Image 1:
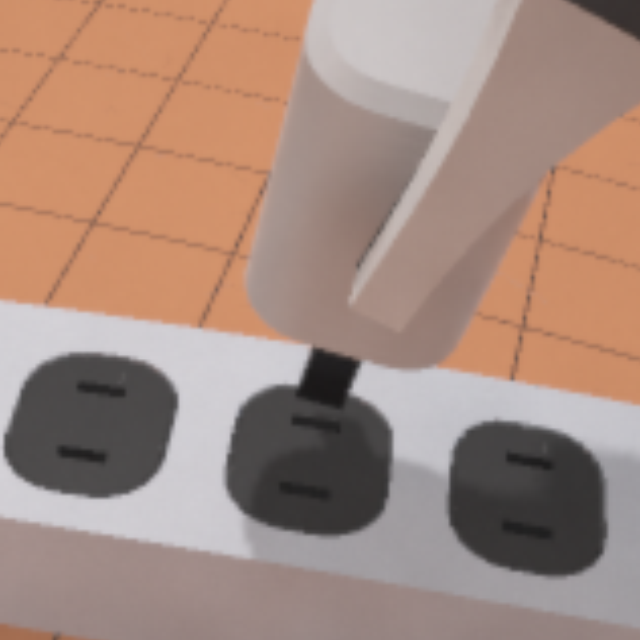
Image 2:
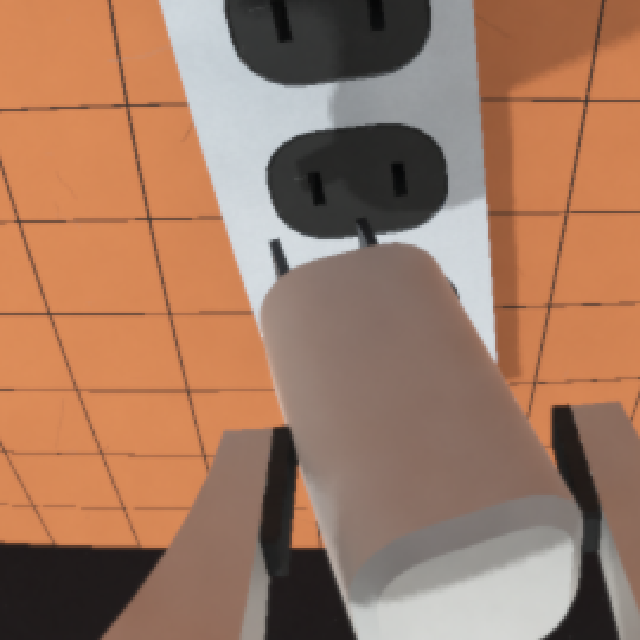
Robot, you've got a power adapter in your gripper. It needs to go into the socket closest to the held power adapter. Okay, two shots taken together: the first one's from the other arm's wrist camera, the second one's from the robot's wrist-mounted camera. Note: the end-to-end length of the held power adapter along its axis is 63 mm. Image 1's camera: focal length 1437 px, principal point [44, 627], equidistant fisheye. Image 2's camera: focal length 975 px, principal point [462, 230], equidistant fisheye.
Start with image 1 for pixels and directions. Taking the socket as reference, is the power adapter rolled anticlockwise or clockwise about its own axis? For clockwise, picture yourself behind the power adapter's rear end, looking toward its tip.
clockwise

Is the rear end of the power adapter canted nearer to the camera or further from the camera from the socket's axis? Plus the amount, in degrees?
nearer, 16 degrees

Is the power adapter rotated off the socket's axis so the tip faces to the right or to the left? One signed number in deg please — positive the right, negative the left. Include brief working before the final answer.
Tip at [328, 359]
50 mm back along its center line: [420, 115]
If it were straight, that would be at [375, 26]
The difference has a component of 54.0 px to the right
At about 9.55 px/mm, that's 54.0 / 9.55 = 5.7 mm
Its rear end leans asin(5.7 / 50) = 7° that way, so its tip points to the left
=> -7

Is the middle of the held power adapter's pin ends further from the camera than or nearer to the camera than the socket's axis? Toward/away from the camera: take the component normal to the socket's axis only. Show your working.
Image 1: tip at [328, 359], socket at [310, 456]
Image 2: tip at [319, 245], socket at [357, 184]
Let g be the gap along the axis, d the offset away from image 1's camera, and s the offset to the right in image 1
s ≈ 0.3 mm
In image 1 it looks 12.9 mm out along the axis: 0.69 g + 0.72 d = 12.9
In image 2 it looks -5.6 mm across the axis (right is positive): -0.99 d - 0.12 s = -5.6
Solving: g = 12.8 mm, d = 5.6 mm
=> further
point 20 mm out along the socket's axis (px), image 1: [327, 346]
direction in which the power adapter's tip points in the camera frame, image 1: [-0.02, 0.34, 0.94]
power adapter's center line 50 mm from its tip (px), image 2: [433, 509]
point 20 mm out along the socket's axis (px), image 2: [359, 279]
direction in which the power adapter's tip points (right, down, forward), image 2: [-0.35, -0.55, 0.76]
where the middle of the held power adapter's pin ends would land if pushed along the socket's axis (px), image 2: [321, 186]
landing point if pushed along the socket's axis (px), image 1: [317, 427]

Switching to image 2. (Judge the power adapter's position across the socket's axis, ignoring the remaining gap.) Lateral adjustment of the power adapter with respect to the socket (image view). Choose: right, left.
Right

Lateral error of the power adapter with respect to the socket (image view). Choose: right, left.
Left
